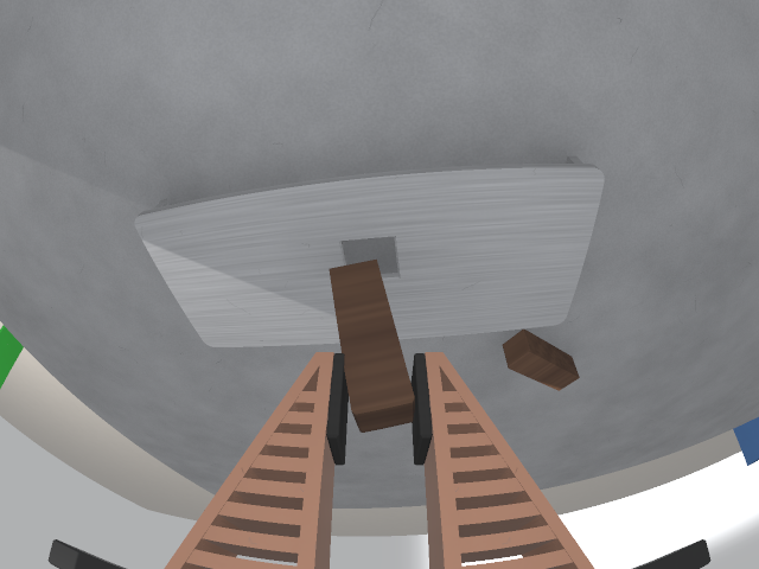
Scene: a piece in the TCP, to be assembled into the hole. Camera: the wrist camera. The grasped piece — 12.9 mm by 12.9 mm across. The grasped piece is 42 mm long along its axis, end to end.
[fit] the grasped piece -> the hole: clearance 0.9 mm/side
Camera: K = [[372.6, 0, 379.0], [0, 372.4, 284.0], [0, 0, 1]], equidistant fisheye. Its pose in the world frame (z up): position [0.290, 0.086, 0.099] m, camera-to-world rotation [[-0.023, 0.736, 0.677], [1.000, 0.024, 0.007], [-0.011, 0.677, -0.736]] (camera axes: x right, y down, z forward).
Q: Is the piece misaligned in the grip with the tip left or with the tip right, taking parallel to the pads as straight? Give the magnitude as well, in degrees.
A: 11 degrees left

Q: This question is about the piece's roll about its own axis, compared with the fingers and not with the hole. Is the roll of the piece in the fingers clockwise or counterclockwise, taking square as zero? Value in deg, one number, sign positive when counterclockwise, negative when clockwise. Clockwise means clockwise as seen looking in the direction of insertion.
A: 5

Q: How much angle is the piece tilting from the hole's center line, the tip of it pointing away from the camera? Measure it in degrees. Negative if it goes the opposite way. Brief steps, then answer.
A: If it were straight, the piece would be seen about 42° from end-on
It's seen about 47° from end-on
Its rear end leans 47 - 42 = 5° farther from the camera, so its tip points closer to the camera
Final answer: -5

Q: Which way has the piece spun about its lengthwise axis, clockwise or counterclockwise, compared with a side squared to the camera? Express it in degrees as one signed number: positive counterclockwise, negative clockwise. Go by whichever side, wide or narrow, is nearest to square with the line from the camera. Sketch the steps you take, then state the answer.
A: Across its tip, its midline runs from (335, 282) to (376, 274)
Square to the camera, that would run from (335, 282) to (376, 274)
So it's rolled about 0°
Final answer: 0

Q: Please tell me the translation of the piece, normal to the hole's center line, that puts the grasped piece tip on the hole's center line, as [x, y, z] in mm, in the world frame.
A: [-1.8, 4.0, 0.0]

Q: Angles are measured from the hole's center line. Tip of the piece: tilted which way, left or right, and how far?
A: 12° to the left

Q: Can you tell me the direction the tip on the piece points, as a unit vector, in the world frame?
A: [-0.08, -0.20, -0.98]

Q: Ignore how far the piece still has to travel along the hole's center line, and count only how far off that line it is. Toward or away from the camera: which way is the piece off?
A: Away from the camera

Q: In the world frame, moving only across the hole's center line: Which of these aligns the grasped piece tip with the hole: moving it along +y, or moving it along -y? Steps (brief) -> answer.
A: Move right ≈ 3.9 mm, along [0.06, 1.00, 0.00]
Move farther from the camera ≈ -2.0 mm, along [1.00, -0.06, 0.00]
y: 3.9 × 1.0 + -2.0 × -0.06 = 4.0 mm
Final answer: +y

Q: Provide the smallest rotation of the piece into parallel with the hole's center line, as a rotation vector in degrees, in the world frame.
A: [12, -5, 0]
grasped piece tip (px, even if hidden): (355, 278)
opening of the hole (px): (370, 260)
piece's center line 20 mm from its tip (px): (368, 337)
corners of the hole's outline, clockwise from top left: (341, 242), (394, 237), (398, 277), (349, 281)
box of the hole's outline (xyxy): [341, 237, 398, 281]
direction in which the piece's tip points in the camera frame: [-0.19, -0.72, 0.66]
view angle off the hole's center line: 39 degrees
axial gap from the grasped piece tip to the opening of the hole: 5.7 mm
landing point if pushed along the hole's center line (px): (356, 265)
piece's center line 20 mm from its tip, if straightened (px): (351, 334)
